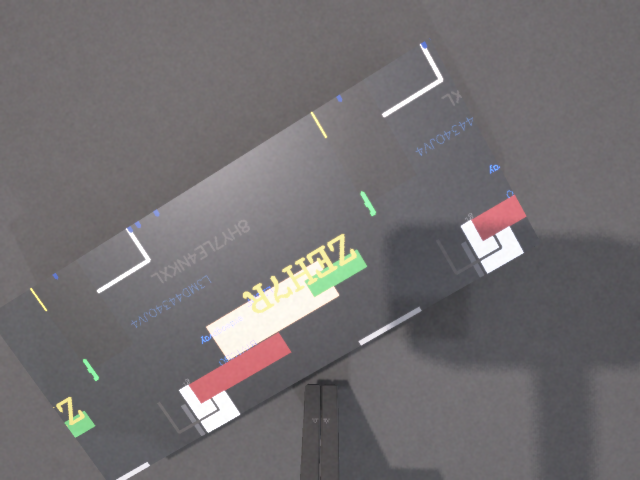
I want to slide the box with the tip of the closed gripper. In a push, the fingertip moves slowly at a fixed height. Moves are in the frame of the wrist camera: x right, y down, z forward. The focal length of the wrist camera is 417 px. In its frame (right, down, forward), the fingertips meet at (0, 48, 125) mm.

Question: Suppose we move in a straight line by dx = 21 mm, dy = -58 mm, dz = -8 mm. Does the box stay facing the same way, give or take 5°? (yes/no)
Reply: no
